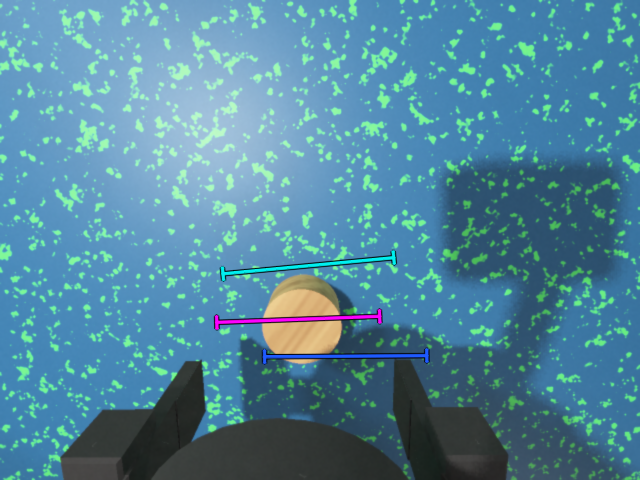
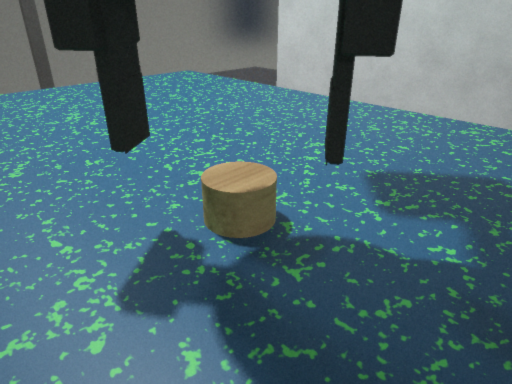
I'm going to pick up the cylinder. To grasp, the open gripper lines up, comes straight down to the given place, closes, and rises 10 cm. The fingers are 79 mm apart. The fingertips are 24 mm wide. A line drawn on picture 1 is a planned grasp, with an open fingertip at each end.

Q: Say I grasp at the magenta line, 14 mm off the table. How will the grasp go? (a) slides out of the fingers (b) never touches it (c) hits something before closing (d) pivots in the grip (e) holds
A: e

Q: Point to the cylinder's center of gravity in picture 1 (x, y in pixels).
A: [303, 317]
